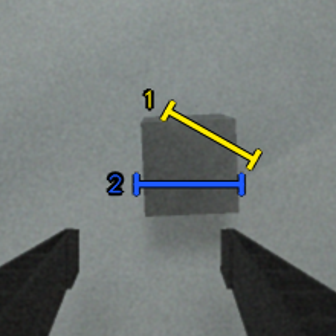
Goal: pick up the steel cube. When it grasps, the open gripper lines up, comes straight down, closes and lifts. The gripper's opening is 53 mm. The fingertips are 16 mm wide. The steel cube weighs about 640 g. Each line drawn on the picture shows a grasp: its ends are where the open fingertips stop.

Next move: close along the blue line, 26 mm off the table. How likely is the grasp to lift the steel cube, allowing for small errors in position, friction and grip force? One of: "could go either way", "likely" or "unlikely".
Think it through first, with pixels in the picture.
Open fingertips: (136, 184) and (241, 184)
Way in: clear.
The fingers overlap it by 17 mm from their tips.
Width at the pads: 43 mm
Once gripped, the pads press on it head-on.
Weight: about 640 g
Center of mass: (186, 159), 12 mm horizontally from the middle of where it's gripped
The pads can hold that.
Answer: likely
